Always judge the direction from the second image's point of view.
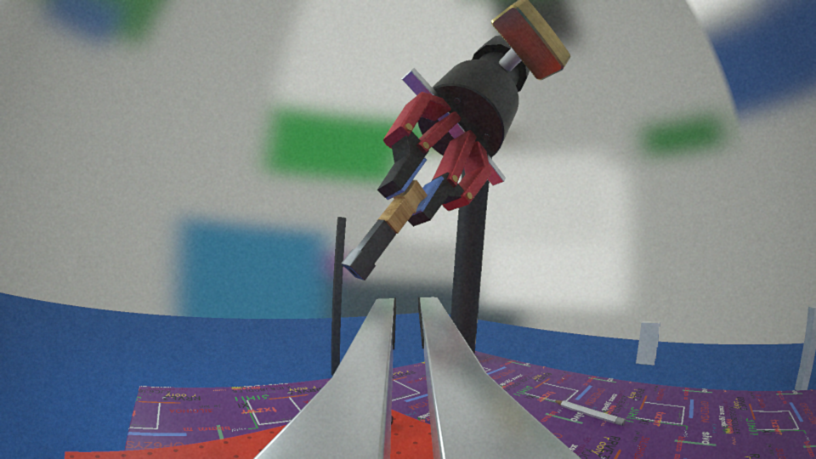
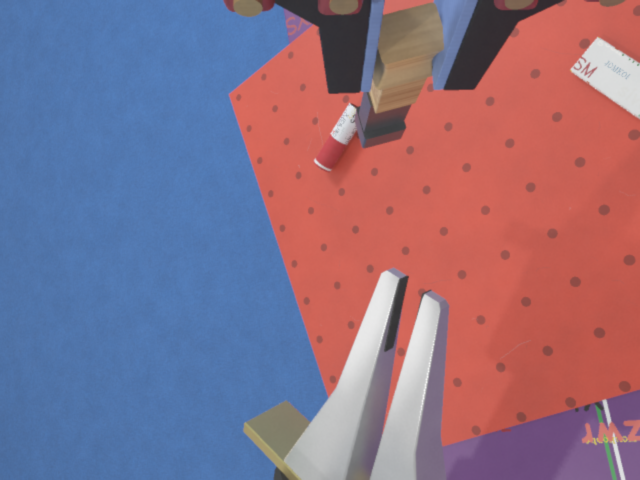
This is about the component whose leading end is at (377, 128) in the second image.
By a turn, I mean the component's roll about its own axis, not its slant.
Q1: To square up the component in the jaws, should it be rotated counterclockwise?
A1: no

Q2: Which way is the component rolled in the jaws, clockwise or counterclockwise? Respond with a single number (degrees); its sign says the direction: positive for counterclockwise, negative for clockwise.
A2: 13
